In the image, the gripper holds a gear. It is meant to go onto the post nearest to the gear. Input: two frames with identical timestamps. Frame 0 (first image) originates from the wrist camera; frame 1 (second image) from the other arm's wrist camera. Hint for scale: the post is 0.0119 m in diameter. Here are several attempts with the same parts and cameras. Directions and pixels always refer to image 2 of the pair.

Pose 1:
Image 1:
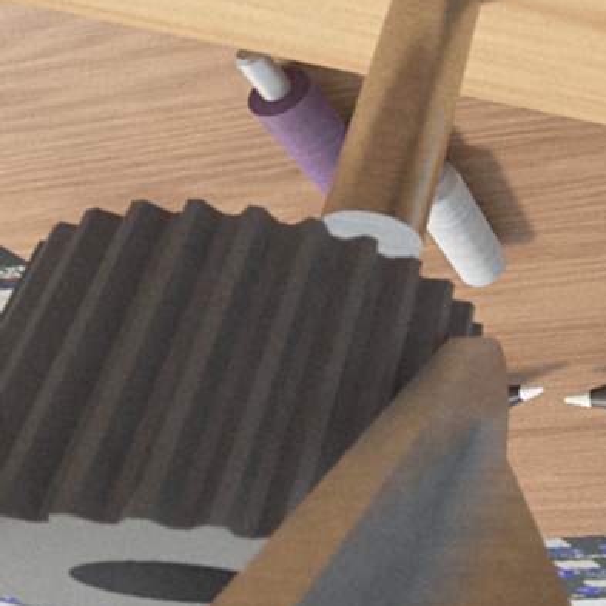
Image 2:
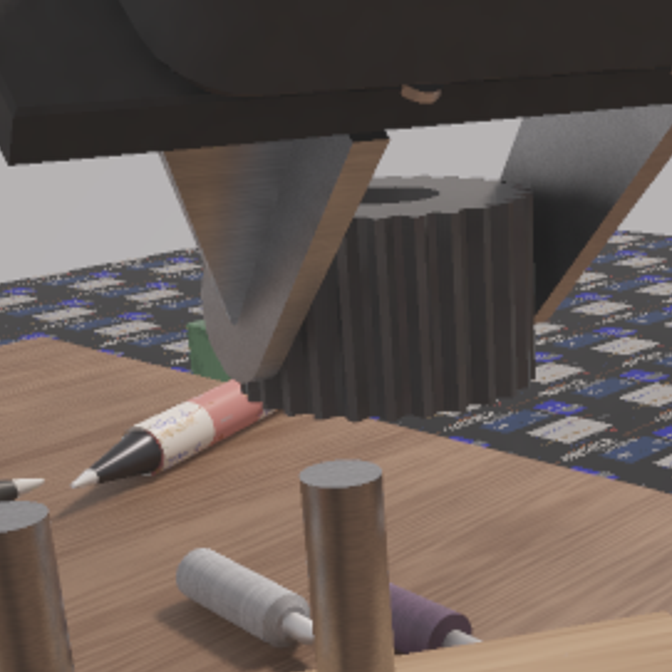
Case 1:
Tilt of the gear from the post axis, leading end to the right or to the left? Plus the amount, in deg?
0°

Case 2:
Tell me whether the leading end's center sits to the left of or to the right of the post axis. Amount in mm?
Right, 7.5 mm
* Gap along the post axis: 17.0 mm

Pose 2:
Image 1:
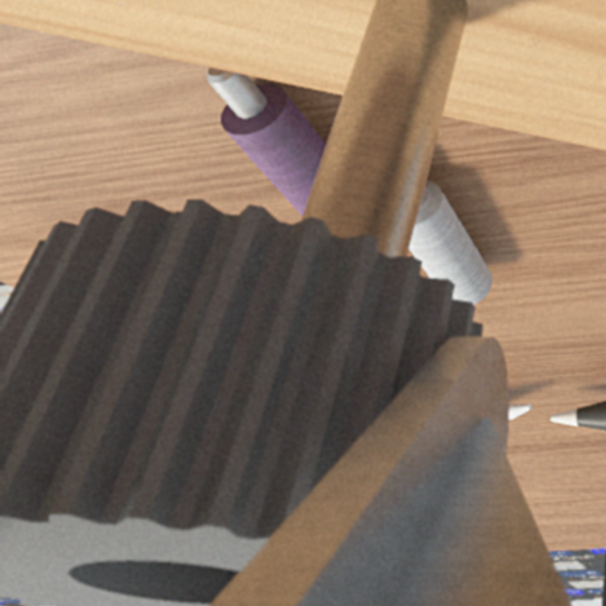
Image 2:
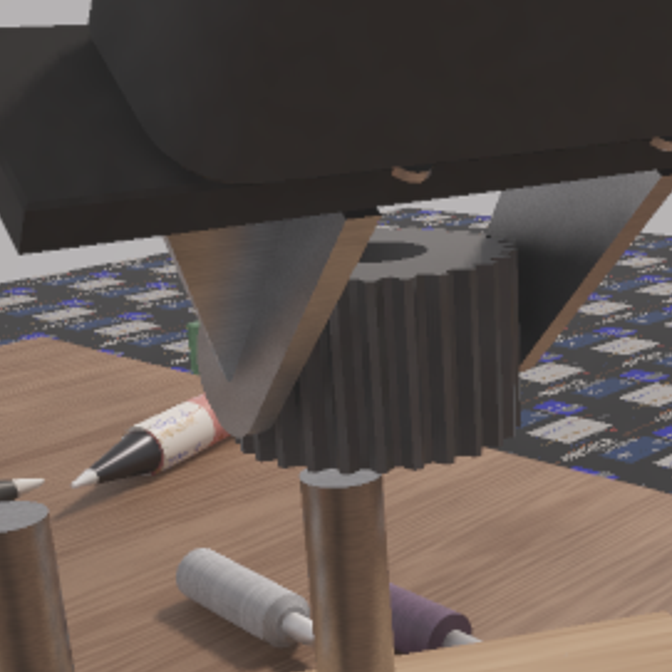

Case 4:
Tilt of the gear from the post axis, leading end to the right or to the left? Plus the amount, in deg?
0°

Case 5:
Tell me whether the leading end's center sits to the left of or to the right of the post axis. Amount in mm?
Right, 5.7 mm
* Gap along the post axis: 9.5 mm

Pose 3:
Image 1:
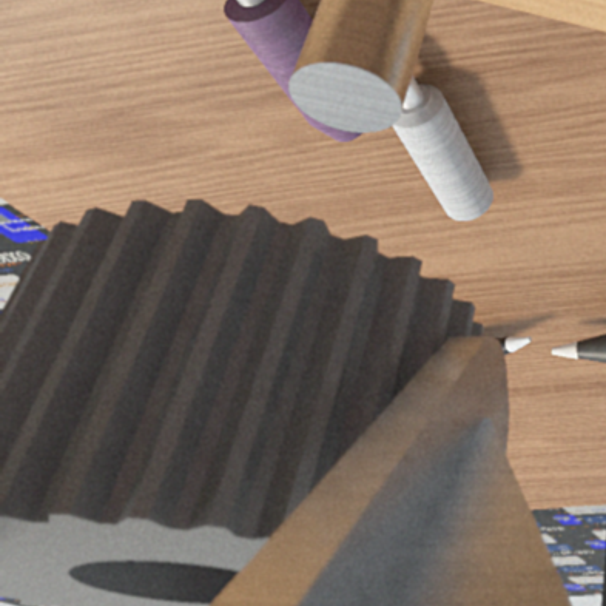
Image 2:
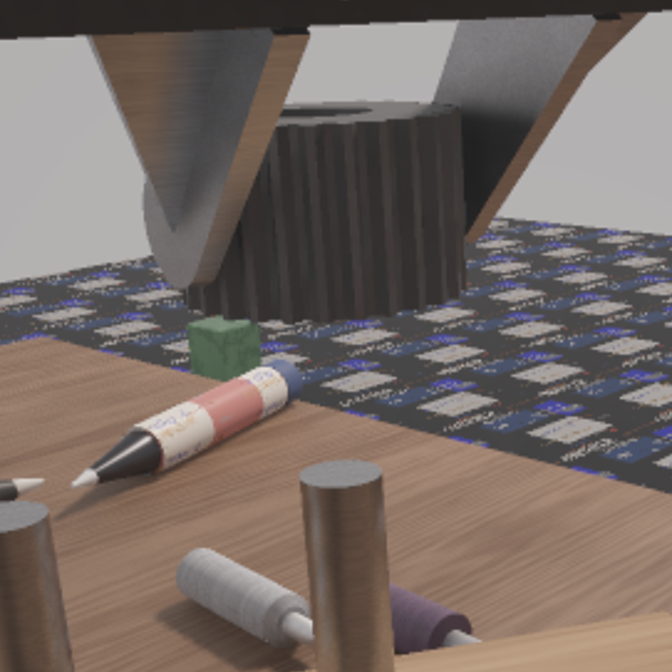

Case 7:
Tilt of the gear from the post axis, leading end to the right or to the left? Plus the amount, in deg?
0°

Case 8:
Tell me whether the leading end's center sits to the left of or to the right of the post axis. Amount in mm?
0.0 mm
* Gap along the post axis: 26.2 mm

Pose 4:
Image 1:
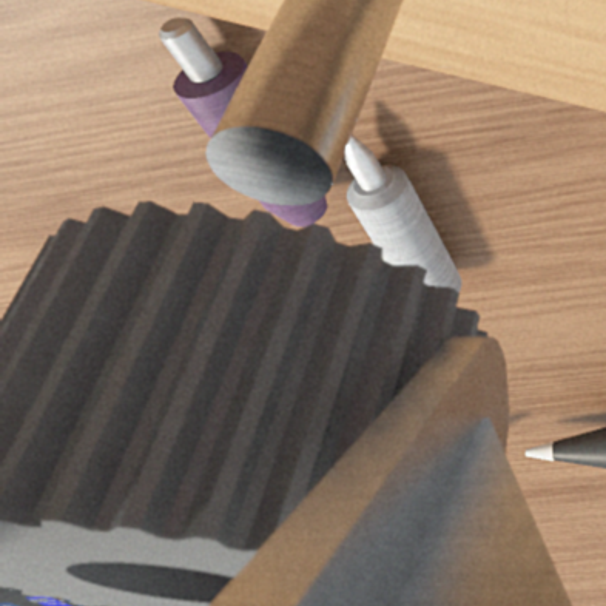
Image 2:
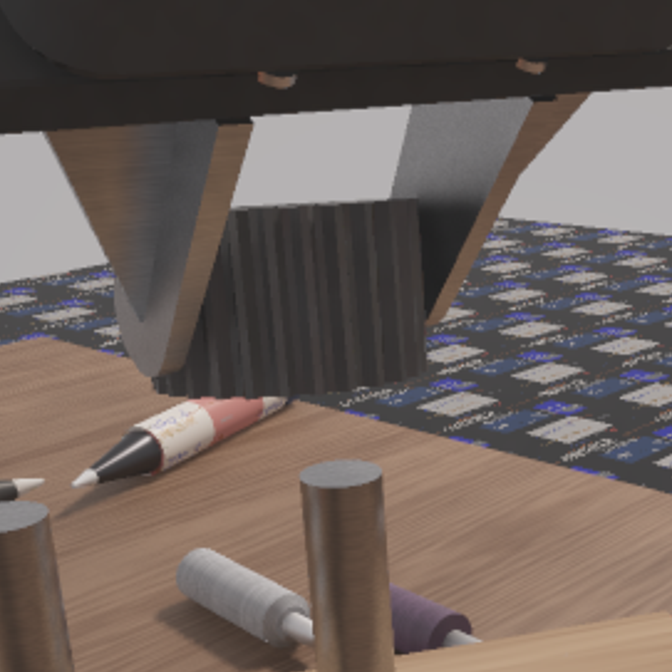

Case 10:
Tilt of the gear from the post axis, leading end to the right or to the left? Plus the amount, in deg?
0°

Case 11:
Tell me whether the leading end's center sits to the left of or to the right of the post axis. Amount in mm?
Left, 5.7 mm
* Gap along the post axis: 14.0 mm
